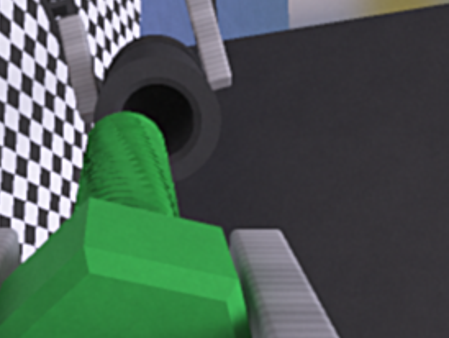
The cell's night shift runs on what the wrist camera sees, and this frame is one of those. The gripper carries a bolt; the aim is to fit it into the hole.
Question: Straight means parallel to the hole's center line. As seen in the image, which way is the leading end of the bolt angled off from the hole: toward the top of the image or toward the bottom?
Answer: top
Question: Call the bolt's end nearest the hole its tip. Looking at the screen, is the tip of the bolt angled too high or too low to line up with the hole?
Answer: Too high
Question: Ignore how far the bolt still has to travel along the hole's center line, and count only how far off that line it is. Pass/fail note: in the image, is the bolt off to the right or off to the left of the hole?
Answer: Off to the left
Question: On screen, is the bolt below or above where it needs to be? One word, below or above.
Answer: below
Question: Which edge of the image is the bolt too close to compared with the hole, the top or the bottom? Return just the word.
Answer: bottom
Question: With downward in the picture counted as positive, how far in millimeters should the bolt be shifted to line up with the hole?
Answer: -2 mm
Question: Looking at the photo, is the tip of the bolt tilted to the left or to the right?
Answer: To the left.
